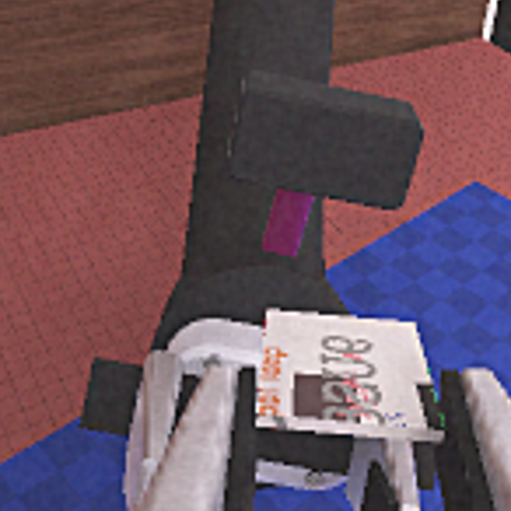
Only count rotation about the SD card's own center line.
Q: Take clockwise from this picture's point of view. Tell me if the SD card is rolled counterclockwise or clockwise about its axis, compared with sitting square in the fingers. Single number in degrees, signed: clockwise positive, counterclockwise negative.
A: 5
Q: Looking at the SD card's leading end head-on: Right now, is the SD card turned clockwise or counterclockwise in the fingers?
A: counterclockwise
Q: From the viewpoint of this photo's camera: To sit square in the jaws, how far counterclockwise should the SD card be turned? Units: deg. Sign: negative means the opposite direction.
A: 5
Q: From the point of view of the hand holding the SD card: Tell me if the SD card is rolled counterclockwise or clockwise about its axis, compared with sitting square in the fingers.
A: clockwise
